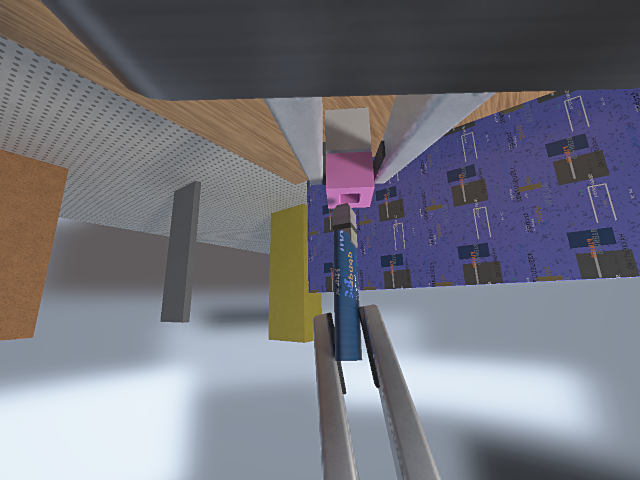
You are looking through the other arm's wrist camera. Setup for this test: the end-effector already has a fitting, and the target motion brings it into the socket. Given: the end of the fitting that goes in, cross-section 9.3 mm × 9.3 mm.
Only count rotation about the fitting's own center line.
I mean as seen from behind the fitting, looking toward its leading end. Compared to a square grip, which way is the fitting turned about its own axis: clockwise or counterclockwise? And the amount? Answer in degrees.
Counterclockwise, 18 deg
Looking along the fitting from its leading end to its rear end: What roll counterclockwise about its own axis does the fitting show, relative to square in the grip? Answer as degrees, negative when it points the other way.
-18
